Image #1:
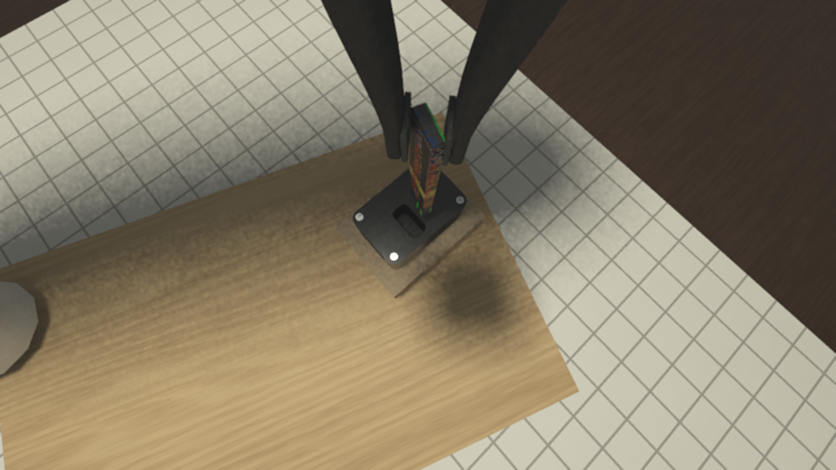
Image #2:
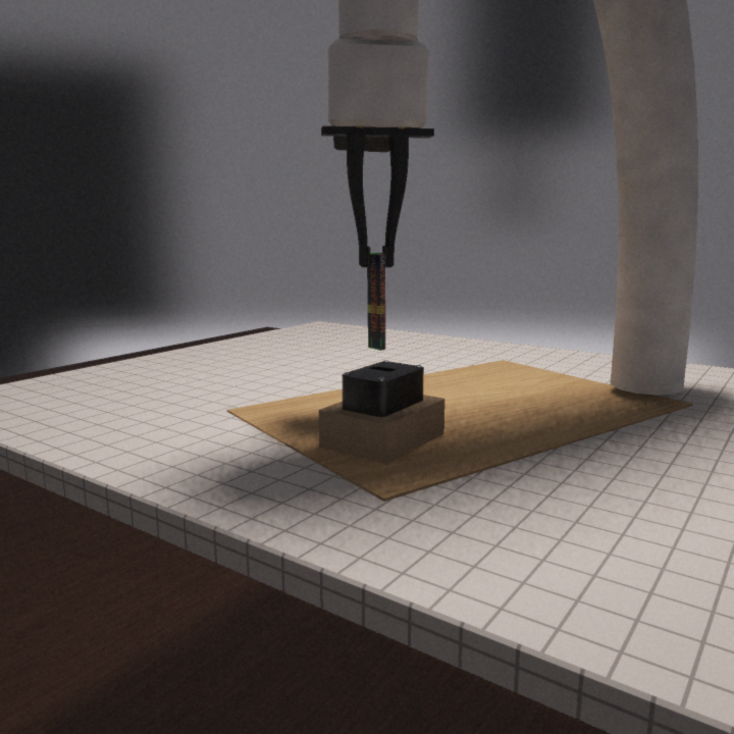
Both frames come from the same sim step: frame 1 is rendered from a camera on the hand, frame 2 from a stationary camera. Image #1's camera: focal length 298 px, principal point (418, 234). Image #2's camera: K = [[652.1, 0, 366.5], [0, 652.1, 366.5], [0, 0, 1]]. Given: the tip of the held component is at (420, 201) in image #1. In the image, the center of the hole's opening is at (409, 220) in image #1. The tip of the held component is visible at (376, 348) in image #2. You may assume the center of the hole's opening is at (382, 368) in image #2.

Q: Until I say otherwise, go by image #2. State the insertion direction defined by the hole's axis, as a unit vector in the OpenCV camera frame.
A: [0.00, 0.97, 0.22]
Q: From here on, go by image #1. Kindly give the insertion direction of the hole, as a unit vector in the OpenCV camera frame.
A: [-0.02, 0.23, 0.97]
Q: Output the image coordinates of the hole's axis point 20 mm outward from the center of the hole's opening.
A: (408, 211)
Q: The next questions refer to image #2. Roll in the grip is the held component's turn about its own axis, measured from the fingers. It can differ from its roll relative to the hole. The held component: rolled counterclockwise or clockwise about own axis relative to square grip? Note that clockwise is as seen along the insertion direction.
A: Counterclockwise
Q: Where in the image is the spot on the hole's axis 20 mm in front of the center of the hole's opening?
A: (382, 347)
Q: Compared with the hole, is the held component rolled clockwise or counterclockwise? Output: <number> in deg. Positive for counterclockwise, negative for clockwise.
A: -17
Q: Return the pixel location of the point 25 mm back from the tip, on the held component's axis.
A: (376, 320)
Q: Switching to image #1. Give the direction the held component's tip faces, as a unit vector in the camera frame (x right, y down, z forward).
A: [-0.03, 0.21, 0.98]
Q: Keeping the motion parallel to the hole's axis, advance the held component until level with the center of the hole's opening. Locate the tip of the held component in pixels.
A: (419, 211)
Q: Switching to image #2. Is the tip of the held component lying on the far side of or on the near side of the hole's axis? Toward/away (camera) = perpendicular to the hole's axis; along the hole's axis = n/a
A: Near side
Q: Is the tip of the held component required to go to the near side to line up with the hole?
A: No
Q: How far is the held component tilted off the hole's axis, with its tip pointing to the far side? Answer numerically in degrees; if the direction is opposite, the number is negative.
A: -1
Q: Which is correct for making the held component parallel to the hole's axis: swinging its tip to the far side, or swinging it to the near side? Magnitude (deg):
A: 1° to the far side
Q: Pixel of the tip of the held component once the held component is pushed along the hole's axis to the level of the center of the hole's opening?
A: (376, 370)
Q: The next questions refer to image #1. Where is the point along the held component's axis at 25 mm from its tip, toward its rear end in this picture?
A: (421, 186)
